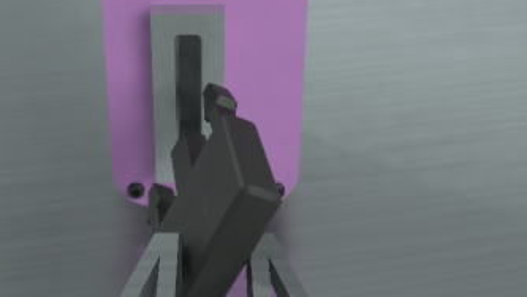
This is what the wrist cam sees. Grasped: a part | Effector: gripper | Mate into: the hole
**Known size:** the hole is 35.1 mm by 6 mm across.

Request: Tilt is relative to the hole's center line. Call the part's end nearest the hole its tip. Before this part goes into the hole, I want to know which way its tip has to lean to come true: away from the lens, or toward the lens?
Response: Toward the lens
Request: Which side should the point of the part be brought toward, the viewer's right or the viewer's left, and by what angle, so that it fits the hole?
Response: The viewer's right, 8°
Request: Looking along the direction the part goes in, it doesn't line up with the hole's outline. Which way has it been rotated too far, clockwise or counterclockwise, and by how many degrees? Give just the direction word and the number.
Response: clockwise 27
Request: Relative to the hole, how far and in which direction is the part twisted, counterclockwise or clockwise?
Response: It's twisted 27° clockwise.
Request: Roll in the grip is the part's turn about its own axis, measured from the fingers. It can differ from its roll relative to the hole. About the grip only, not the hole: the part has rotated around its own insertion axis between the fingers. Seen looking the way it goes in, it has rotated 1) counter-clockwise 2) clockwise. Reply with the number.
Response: 2
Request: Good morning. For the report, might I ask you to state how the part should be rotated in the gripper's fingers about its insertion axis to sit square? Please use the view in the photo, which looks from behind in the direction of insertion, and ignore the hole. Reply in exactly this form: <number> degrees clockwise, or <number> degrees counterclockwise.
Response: 27 degrees counterclockwise
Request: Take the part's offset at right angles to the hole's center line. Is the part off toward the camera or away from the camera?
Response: away from the camera
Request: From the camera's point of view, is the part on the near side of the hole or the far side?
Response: The far side.
